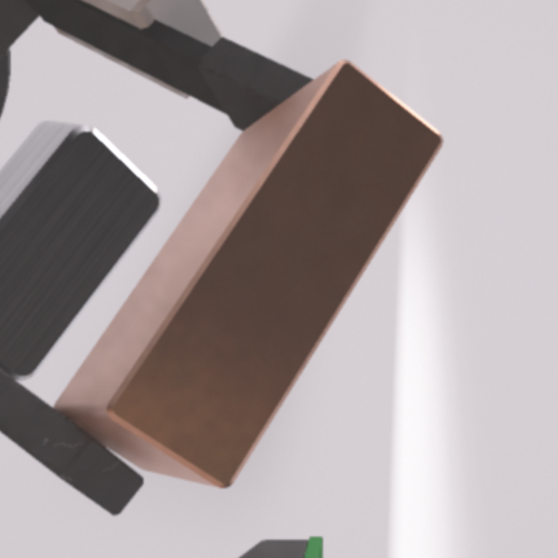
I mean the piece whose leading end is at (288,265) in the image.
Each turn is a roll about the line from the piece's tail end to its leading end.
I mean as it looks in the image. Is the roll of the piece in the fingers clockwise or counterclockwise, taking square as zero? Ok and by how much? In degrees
4.9 deg counterclockwise
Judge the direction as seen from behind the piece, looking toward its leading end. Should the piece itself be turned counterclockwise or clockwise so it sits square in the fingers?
counterclockwise
